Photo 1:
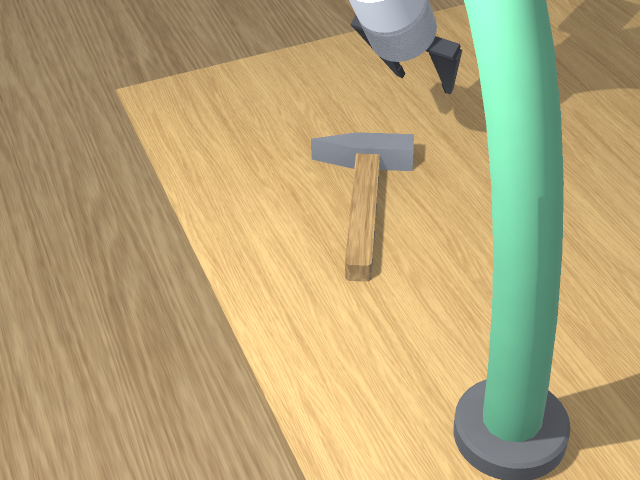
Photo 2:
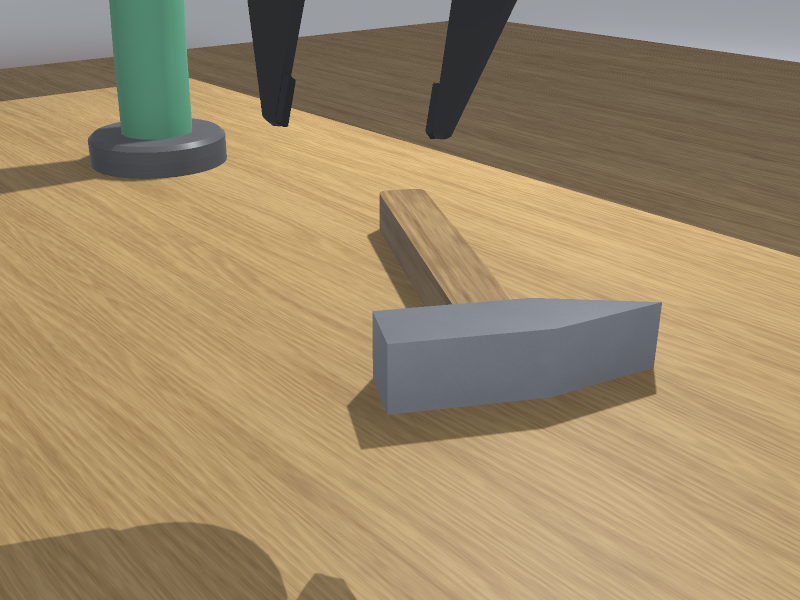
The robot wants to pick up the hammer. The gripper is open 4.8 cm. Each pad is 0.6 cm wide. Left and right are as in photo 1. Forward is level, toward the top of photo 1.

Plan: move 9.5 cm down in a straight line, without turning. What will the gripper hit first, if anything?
The hammer
